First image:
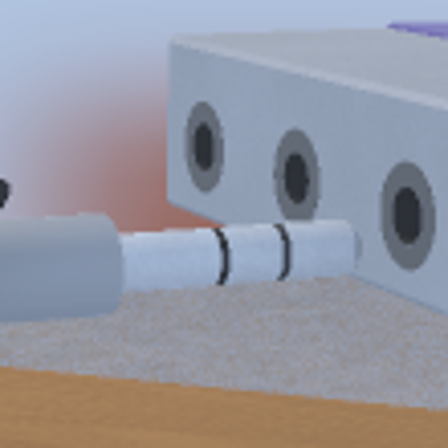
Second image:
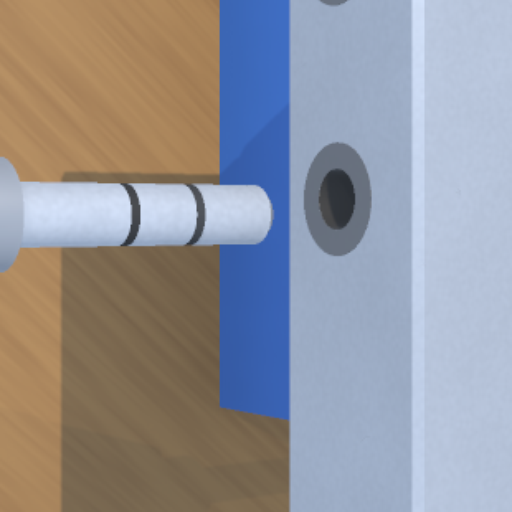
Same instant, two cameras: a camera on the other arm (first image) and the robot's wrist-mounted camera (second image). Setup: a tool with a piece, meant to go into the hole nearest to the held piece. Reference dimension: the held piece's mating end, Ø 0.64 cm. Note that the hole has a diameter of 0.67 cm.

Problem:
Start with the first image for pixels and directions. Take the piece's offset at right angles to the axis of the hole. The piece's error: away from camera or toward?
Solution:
Toward the camera.
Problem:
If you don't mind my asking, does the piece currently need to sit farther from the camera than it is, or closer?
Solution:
farther
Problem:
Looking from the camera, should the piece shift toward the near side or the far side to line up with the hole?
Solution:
Far side
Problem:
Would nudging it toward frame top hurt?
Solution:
No
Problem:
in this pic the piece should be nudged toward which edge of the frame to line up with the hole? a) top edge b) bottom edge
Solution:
a
